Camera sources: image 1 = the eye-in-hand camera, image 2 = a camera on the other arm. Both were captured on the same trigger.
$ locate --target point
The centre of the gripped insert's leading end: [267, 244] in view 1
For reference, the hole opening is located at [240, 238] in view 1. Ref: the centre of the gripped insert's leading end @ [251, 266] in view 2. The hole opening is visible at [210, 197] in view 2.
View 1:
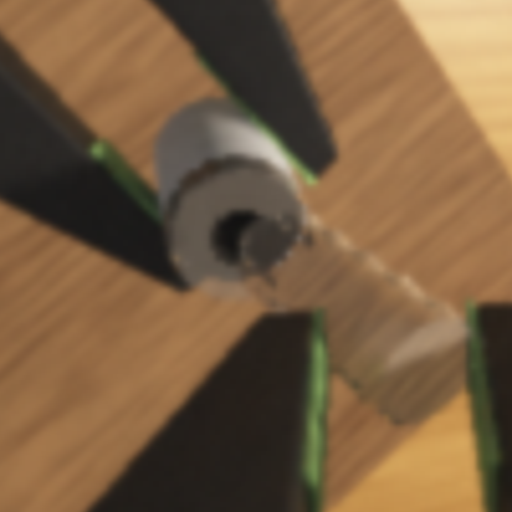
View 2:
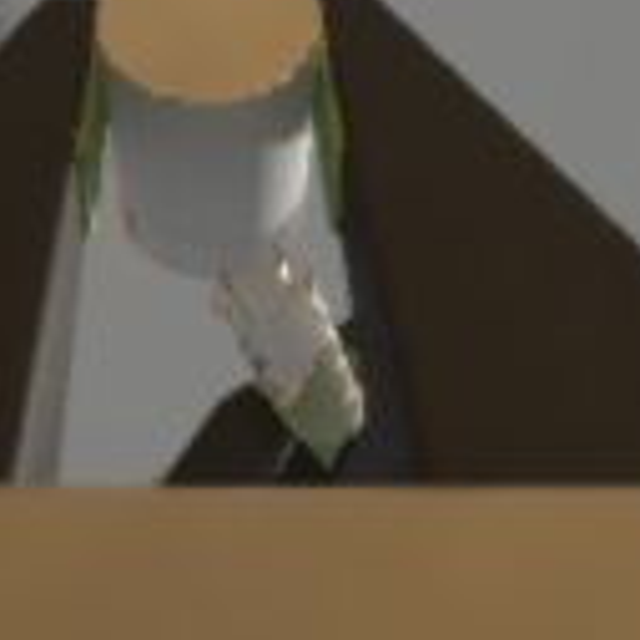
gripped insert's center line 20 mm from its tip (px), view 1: [320, 287]
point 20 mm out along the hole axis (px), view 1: [260, 302]
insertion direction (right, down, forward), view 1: [-0.22, -0.48, 0.85]
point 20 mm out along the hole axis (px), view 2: [212, 278]
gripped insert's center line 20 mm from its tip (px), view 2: [284, 334]
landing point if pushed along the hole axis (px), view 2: [253, 213]
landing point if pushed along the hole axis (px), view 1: [254, 207]

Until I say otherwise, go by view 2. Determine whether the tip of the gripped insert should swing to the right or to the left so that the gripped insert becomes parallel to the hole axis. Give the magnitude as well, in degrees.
right, 14°

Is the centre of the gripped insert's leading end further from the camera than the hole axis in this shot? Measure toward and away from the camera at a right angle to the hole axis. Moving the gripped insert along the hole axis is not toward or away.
no

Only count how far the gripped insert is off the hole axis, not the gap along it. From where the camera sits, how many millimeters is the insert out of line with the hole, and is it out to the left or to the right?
5 mm, to the right

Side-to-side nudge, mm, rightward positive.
-5 mm

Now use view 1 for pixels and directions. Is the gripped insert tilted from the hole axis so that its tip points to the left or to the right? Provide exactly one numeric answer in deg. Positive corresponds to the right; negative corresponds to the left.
-13

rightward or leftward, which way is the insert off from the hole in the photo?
rightward

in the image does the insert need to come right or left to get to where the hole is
left
